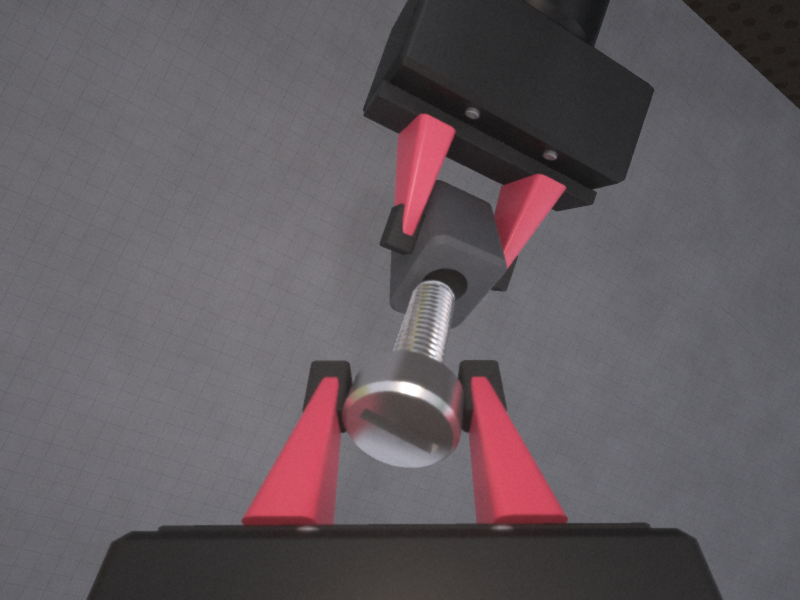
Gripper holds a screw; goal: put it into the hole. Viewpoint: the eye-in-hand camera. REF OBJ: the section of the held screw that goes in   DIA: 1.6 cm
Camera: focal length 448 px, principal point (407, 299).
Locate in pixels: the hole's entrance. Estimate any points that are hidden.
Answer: (443, 286)
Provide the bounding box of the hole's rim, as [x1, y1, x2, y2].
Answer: [420, 268, 467, 303]
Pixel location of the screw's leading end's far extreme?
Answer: (434, 314)
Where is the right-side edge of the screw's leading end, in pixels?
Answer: (453, 298)
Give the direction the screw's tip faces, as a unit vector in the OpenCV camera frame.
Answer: [0.19, -0.53, 0.83]
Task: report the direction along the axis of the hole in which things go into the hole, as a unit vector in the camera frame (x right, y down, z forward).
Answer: [-0.01, -0.69, 0.72]
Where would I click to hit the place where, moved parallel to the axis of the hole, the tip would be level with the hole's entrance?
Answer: (433, 288)
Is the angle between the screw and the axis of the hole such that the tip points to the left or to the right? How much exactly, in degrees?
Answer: 9.8° right
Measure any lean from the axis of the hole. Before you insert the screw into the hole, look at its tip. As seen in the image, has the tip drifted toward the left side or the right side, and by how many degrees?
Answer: The right side, 9.8 degrees
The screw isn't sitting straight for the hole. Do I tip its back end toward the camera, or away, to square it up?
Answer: Away
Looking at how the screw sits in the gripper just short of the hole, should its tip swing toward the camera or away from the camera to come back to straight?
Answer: Its tip should swing 12.5° toward the camera.
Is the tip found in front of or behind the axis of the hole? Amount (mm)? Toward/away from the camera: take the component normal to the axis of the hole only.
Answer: 0.5 mm behind
